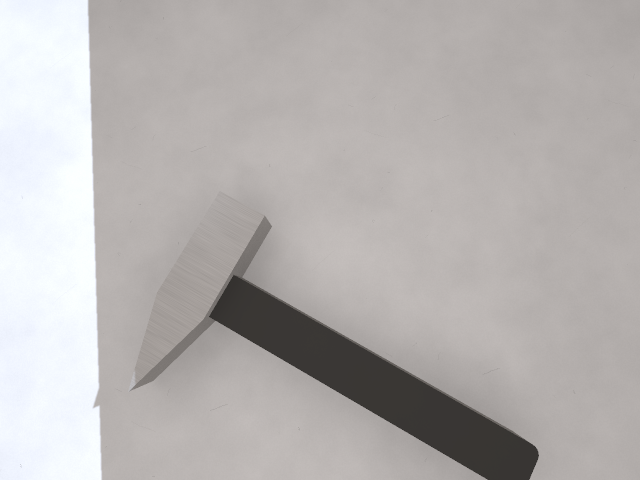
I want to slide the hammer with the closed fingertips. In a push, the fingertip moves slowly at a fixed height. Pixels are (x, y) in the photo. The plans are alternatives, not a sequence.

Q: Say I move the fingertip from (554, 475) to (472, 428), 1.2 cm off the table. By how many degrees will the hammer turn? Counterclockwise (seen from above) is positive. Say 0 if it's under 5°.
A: 0

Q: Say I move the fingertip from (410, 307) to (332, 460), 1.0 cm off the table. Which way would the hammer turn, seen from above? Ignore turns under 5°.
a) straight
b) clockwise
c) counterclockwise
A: b

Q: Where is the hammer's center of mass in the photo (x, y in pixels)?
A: (221, 286)
